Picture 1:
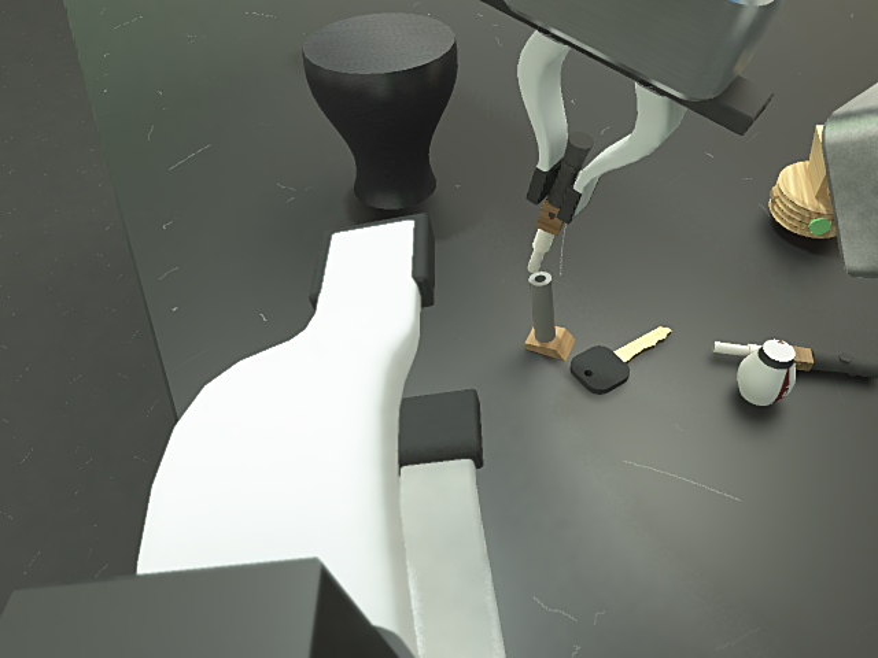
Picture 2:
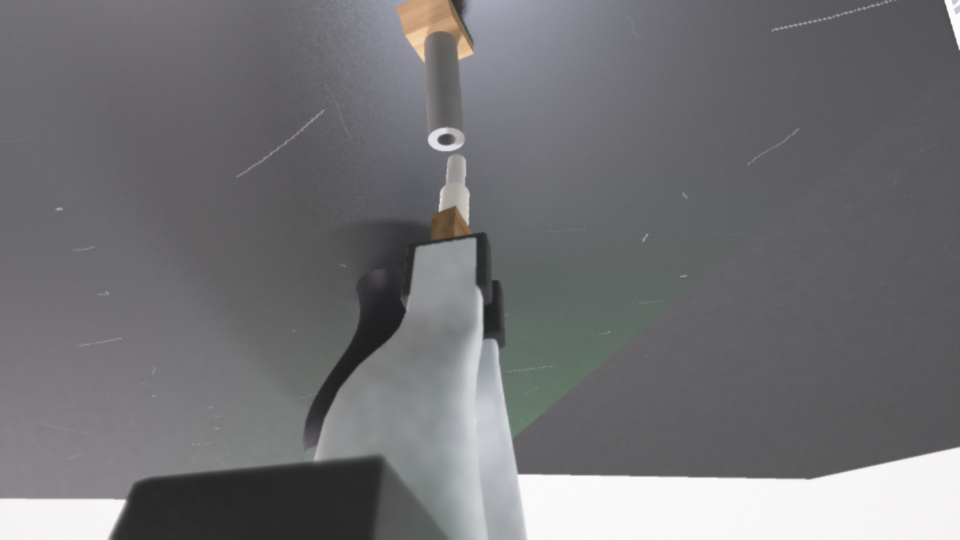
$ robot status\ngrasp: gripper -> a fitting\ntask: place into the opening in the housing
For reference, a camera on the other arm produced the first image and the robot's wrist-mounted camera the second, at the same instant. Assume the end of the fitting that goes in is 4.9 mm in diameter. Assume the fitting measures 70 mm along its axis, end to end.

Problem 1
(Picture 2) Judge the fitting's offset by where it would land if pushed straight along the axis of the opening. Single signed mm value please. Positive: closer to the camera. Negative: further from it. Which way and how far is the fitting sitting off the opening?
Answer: -1.7
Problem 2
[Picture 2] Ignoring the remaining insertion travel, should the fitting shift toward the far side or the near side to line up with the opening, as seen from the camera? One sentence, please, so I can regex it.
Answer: It should shift toward the near side.
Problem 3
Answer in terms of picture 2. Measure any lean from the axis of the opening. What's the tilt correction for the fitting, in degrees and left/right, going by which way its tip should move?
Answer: 4.4° left
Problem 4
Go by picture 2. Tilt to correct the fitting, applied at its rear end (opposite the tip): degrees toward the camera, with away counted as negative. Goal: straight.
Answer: -20.9°
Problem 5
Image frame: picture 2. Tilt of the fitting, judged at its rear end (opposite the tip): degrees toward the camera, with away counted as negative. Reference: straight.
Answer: 20.9°
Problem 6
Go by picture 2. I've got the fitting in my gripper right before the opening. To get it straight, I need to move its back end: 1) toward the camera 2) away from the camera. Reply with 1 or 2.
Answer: 2
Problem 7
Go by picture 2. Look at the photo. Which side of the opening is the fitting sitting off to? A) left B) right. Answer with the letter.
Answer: B
